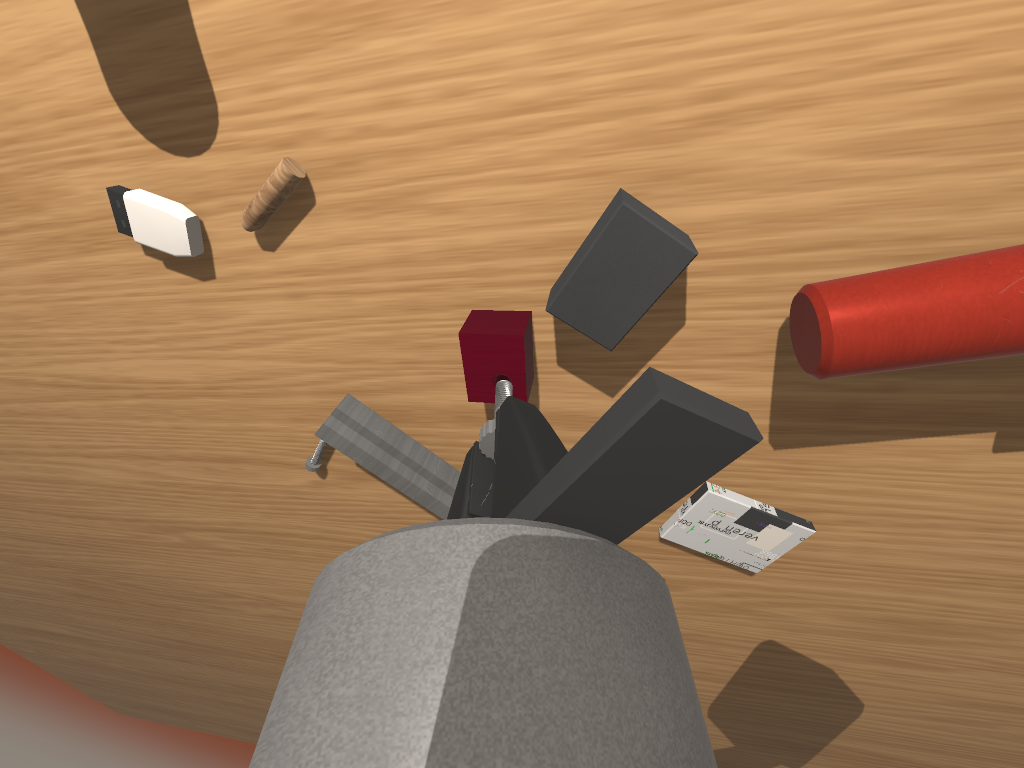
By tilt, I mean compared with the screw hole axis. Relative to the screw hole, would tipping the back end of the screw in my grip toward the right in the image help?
No
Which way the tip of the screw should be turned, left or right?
It should be turned to the right.
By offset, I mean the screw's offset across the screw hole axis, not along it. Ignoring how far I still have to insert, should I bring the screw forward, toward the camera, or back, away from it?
I should bring it back.
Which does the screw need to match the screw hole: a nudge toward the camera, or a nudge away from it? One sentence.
It needs a nudge away from the camera.
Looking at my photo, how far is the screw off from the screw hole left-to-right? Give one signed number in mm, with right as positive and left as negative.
+1.0 mm
